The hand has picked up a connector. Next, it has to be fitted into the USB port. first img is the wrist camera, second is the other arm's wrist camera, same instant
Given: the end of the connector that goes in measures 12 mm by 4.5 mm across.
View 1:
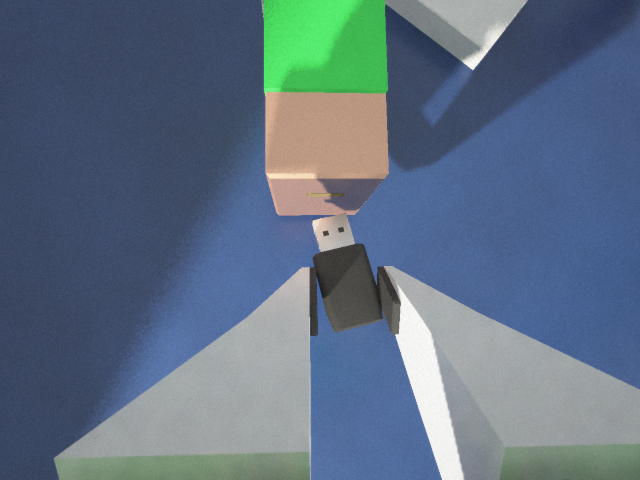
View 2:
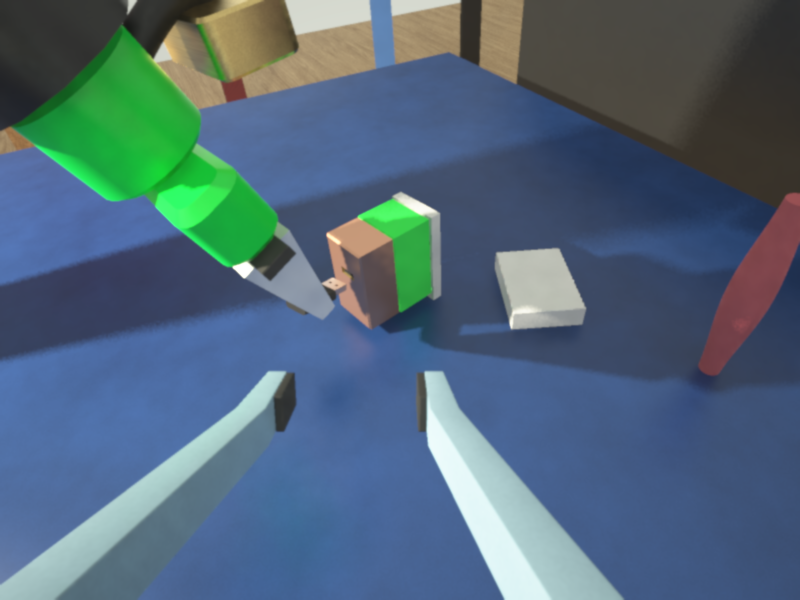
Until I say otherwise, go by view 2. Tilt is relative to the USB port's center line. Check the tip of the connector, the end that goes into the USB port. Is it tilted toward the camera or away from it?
Away from it

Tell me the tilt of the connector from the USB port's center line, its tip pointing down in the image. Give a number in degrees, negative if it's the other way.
1.6

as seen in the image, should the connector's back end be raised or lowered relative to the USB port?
it should be lowered.

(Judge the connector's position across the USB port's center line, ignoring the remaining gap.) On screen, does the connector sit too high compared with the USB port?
No

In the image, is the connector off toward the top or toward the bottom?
Bottom

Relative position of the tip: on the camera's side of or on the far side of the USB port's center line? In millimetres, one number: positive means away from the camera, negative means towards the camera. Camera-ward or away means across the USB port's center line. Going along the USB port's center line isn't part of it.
1.0

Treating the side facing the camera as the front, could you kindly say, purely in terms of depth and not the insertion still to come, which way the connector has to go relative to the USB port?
Toward the front
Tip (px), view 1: x=329, y=218
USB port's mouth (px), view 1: x=325, y=194
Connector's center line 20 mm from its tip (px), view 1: x=344, y=273
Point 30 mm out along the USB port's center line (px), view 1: x=326, y=283
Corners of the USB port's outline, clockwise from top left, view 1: x=306, y=193, x=344, y=193, x=343, y=196, x=306, y=196
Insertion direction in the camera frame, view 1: [-0.01, -0.99, 0.12]
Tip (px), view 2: x=339, y=283
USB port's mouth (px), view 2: x=347, y=273
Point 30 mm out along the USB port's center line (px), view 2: x=307, y=295
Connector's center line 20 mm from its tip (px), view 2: x=317, y=295
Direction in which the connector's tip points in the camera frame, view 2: [0.60, -0.38, 0.70]
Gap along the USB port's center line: 7.7 mm
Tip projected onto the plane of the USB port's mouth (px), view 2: x=349, y=278
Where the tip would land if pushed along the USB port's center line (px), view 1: x=328, y=196
